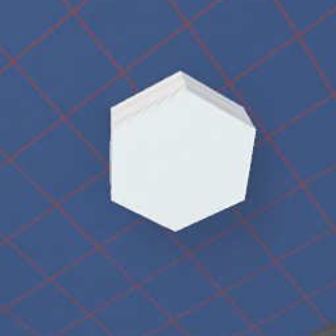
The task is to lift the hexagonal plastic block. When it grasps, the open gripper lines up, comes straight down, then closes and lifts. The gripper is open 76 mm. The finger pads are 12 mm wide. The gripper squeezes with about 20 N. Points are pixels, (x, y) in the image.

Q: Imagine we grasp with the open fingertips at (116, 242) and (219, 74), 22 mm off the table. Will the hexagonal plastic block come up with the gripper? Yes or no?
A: No
